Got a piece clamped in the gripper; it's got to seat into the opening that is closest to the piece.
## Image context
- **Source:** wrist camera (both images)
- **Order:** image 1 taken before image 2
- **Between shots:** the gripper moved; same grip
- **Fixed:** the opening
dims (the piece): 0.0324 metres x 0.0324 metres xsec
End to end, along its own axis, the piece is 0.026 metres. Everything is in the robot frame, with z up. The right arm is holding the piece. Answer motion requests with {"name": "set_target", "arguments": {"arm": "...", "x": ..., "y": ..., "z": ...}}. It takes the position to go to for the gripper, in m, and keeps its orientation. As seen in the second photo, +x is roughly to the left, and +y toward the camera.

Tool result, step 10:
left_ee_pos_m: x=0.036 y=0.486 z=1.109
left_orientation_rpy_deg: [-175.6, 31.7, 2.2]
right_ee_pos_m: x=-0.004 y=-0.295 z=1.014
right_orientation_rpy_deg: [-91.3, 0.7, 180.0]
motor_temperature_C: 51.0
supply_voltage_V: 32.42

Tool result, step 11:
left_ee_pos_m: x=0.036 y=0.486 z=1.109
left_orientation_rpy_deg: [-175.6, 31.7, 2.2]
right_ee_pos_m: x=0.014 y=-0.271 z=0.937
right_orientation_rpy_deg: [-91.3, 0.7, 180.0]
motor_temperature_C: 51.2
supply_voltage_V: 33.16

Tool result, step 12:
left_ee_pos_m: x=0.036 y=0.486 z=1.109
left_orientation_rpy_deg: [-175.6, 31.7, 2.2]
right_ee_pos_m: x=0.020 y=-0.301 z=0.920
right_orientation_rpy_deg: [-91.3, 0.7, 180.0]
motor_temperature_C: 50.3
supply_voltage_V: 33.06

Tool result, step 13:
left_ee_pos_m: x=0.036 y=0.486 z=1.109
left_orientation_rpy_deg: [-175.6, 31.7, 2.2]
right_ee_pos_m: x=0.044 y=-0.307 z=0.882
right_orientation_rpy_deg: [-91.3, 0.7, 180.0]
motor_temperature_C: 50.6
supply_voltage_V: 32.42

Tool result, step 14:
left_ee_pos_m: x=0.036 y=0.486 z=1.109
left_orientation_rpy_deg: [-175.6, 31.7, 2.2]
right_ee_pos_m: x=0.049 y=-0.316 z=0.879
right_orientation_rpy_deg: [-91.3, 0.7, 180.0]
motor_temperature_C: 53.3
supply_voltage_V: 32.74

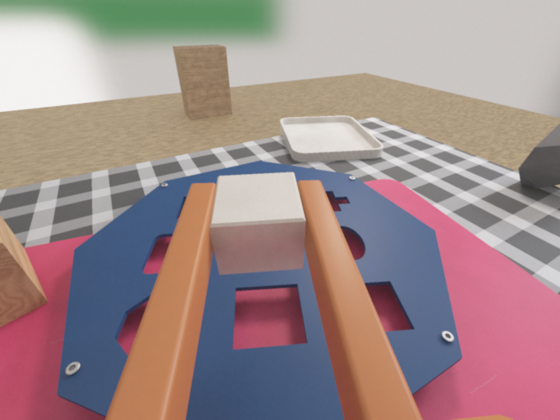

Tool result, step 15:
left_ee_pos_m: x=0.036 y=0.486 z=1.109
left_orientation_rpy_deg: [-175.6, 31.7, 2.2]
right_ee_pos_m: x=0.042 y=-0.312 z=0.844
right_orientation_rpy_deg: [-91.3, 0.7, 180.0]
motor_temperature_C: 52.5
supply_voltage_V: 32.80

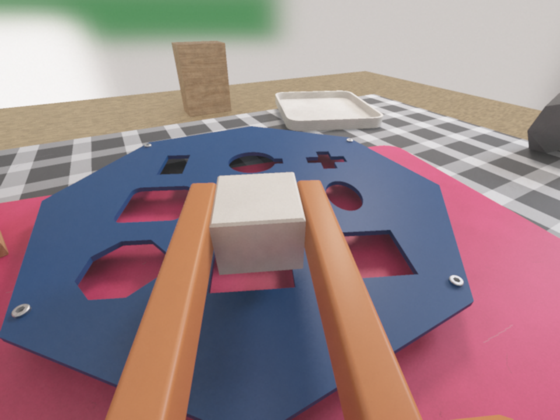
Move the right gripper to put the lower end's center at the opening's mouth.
{"name": "set_target", "arguments": {"arm": "right", "x": 0.046, "y": -0.312, "z": 0.835}}
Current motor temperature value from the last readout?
52.5 C
